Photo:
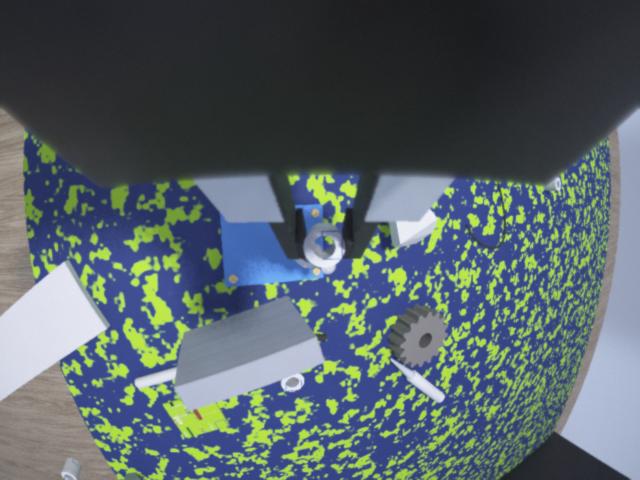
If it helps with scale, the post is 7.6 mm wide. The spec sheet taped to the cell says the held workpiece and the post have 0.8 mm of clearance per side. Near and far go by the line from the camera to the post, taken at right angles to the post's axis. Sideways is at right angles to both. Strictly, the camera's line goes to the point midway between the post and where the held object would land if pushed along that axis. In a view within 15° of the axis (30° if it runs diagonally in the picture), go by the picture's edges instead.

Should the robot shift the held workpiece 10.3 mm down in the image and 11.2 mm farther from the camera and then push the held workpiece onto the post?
Not yet. Tilt the held workpiece's tail end 10° up in the image and 18° farther from the camera, pivoting on its leading end. Then make that move, and slide it straight on.

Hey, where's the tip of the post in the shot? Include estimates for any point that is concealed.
[329, 267]

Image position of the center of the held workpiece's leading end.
[324, 240]

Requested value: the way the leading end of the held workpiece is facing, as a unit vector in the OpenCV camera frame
[0.03, -0.15, 0.99]

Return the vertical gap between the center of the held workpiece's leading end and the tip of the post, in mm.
4.6 mm

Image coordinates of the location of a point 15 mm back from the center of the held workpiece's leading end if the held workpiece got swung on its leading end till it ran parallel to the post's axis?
[336, 245]

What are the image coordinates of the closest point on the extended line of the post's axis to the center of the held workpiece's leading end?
[333, 269]

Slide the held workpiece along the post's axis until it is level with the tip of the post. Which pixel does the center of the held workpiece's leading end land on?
[320, 238]
